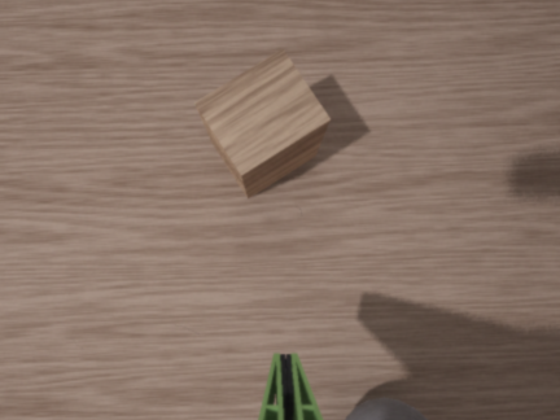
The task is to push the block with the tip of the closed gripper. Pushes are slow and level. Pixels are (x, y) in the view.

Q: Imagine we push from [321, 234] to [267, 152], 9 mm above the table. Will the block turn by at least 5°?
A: No
